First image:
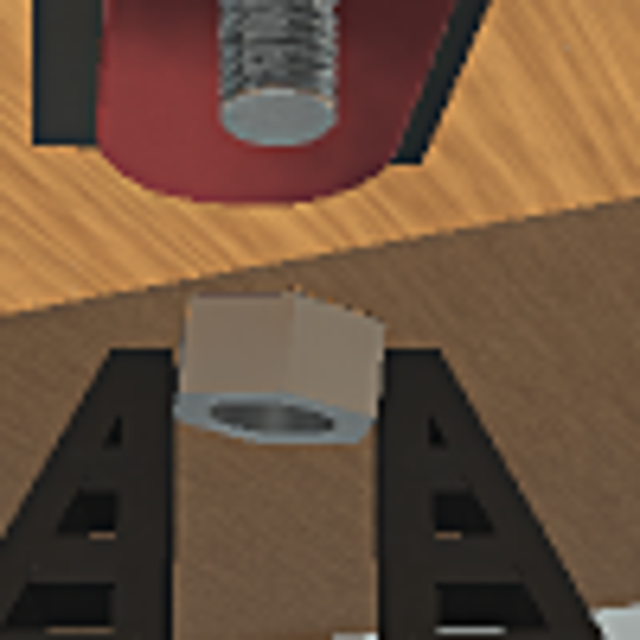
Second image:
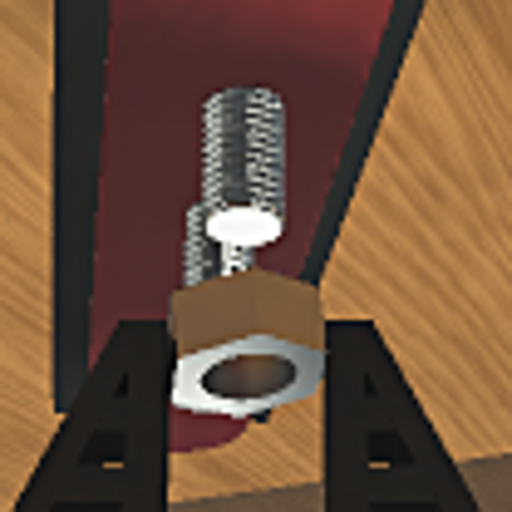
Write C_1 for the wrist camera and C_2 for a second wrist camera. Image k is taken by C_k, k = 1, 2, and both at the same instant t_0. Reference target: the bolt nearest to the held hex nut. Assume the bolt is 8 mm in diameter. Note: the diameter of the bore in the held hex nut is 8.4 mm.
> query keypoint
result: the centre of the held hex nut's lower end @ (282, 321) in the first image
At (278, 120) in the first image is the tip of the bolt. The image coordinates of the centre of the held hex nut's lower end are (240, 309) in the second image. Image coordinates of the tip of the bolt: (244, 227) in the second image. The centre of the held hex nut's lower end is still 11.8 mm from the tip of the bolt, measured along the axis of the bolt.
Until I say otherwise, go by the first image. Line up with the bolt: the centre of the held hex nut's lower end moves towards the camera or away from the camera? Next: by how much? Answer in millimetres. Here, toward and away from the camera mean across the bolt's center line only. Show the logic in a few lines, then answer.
The first image: leading end at (282, 321), bolt at (278, 120)
The second image: leading end at (240, 309), bolt at (244, 227)
Let g be the gap along the axis, d the offset away from the first image's camera, and s the offset to the right in the first image
s ≈ 0.2 mm
In the first image it looks 13.5 mm out along the axis: 0.88 g + 0.48 d = 13.5
In the second image it looks 7.2 mm out along the axis: 0.88 g - 0.48 d = 7.2
Solving: g = 11.8 mm, d = 6.6 mm
So: 6.6 mm towards
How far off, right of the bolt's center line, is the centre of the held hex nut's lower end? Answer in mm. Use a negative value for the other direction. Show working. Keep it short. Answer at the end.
Leading end at (282, 321), bolt at (278, 120)
Gap along the axis ≈ 11.8 mm
Pushed straight on, it lands at (281, 165)
Its miss has a component of 3.7 px right
Scale that way ≈ 14.84 px/mm
Offset = 3.7 / 14.84 = 0.2 mm
So: 0.2
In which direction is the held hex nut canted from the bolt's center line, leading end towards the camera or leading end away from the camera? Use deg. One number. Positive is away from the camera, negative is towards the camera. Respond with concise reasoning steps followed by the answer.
Leading end at (282, 321)
10 mm back along its center line: (266, 465)
If it were straight, that would be at (282, 462)
The difference has a component of 4.3 px away from the camera
At about 4.73 px/mm, that's 4.3 / 4.73 = 0.9 mm
Its rear end leans asin(0.9 / 10) = 5° that way, so its leading end points towards the camera
So: -5
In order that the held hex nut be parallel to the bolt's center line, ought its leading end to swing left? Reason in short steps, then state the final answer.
Leading end at (282, 321)
10 mm back along its center line: (266, 465)
If it were straight, that would be at (282, 462)
The difference has a component of 16.4 px left
At about 15.42 px/mm, that's 16.4 / 15.42 = 1.1 mm
Its rear end leans asin(1.1 / 10) = 6° that way, so its leading end points right
So: Yes
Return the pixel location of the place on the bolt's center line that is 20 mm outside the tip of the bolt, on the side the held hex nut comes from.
(278, 403)
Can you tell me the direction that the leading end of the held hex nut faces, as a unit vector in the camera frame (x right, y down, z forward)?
[0.11, -0.96, 0.25]
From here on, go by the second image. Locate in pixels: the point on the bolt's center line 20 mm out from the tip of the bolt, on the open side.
(243, 423)
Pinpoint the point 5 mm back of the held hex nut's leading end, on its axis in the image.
(246, 359)
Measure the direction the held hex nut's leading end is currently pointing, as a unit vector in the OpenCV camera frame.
[-0.11, -0.87, 0.47]
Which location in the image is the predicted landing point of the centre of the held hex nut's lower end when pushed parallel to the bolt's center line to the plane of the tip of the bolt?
(241, 193)
